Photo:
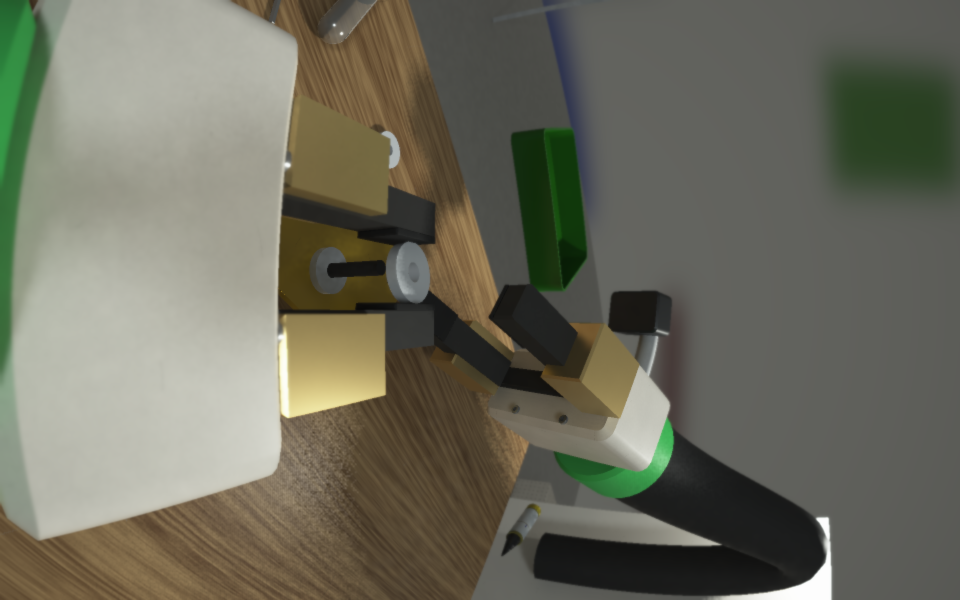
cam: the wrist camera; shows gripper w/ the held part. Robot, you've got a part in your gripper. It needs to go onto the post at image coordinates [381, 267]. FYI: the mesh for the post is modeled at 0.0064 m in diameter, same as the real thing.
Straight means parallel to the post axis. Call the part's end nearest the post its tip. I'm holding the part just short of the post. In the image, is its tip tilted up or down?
Down
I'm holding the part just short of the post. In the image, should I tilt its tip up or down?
Up
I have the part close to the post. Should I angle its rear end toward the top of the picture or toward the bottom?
Bottom
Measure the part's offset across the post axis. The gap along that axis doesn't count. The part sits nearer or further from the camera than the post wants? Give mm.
Nearer, 23 mm.
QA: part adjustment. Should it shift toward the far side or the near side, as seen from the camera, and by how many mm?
Far side, 23 mm
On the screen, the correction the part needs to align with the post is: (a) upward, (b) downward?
(a) upward
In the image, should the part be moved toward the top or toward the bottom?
Top
